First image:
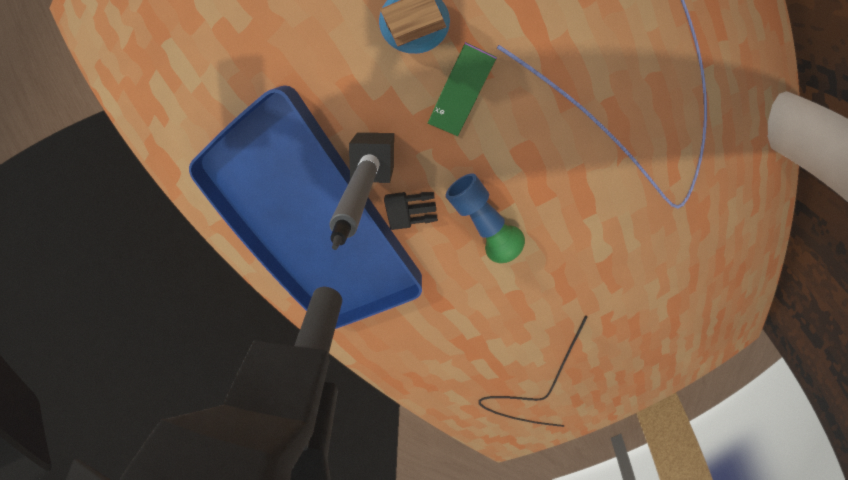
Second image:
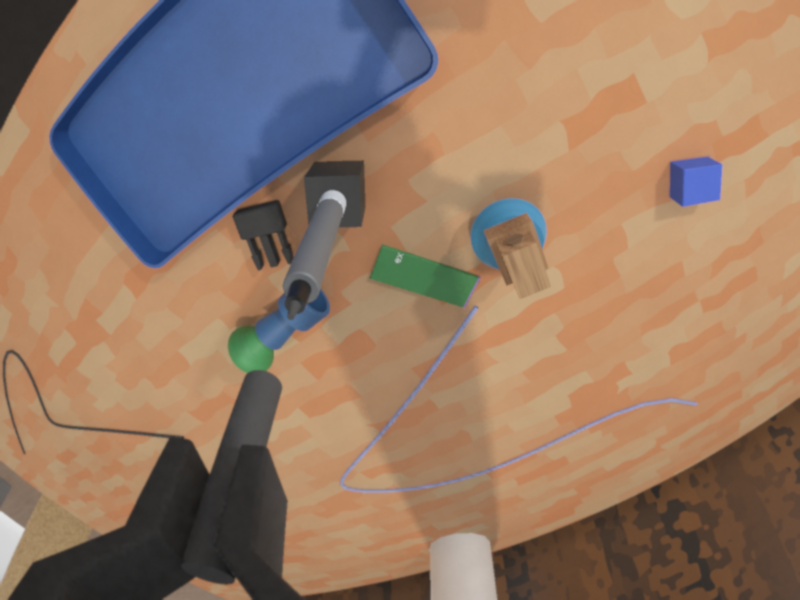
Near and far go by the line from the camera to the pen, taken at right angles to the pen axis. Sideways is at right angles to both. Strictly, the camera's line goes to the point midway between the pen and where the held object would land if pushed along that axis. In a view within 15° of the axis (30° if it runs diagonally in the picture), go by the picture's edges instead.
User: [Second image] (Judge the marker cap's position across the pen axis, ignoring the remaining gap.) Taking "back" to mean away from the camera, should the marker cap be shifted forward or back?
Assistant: forward
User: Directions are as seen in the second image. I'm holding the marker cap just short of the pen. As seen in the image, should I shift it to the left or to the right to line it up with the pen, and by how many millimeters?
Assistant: To the right, 1.3 mm
